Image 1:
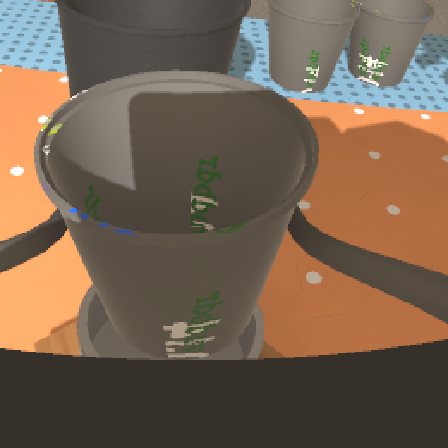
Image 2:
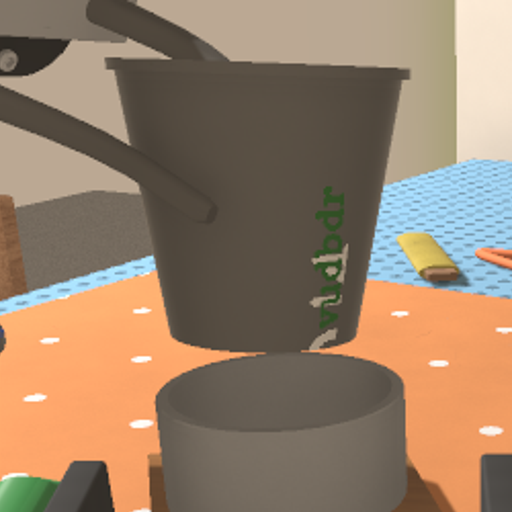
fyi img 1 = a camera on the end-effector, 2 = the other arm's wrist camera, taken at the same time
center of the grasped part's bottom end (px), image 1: (180, 299)
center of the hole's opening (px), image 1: (171, 319)
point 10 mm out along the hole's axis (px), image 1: (174, 298)
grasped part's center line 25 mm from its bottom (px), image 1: (178, 232)
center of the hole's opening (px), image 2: (281, 388)
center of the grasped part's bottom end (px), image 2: (264, 332)
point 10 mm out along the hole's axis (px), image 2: (277, 341)
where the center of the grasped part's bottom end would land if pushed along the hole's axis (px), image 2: (268, 389)
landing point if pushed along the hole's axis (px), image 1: (177, 326)
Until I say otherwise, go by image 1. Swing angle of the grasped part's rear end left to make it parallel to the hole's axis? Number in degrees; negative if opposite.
-5
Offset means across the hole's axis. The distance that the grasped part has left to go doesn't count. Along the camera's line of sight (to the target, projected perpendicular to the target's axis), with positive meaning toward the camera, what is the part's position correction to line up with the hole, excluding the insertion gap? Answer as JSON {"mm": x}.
{"mm": -2.0}
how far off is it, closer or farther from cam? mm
closer, 2.0 mm
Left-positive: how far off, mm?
-1.6 mm
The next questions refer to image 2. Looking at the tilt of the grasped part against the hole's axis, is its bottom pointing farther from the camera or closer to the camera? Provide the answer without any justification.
closer
